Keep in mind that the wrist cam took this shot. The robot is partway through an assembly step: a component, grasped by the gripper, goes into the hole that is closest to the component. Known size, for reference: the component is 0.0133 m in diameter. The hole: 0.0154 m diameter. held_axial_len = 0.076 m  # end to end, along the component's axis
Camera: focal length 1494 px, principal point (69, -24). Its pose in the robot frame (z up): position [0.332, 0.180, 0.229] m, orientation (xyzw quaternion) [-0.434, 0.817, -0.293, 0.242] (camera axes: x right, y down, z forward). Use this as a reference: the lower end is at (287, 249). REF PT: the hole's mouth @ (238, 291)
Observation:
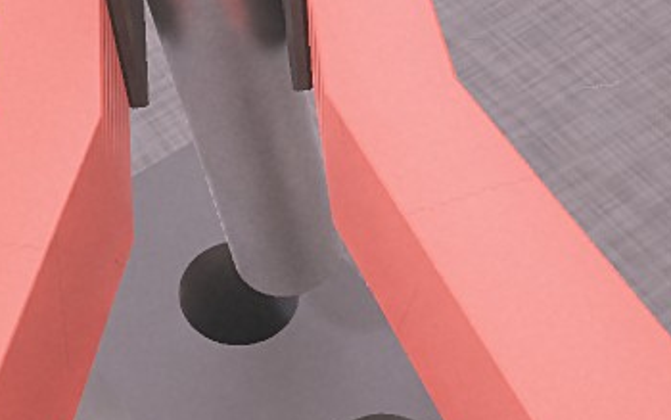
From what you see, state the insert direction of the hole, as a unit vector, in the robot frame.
[0.00, 0.00, -1.00]

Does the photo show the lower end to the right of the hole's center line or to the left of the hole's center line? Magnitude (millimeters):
7 mm right

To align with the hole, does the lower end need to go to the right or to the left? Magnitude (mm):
7 mm left

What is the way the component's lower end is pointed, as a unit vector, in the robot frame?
[-0.10, -0.08, -0.99]

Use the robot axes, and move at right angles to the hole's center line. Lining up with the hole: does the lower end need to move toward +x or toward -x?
+x

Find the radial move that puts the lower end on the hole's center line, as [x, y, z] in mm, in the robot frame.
[4.5, 4.9, 0.0]

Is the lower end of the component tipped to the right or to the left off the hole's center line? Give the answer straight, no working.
Right

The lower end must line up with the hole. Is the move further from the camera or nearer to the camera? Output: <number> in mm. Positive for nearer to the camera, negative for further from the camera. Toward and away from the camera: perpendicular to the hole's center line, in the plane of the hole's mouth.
-1

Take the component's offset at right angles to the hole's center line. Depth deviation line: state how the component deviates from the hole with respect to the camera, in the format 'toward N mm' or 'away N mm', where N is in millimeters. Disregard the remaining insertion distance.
toward 1 mm

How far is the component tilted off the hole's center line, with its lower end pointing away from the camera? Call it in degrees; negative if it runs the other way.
-3

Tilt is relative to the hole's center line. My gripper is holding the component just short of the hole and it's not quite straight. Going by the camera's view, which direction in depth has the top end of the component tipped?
Away from the camera
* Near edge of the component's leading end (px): (292, 295)
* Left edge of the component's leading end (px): (233, 257)
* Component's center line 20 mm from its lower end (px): (257, 146)
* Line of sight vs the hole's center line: 32°
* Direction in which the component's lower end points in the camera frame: [0.27, 0.70, 0.66]
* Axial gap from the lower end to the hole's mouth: 11 mm
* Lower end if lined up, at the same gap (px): (233, 244)
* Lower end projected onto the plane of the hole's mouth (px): (290, 296)
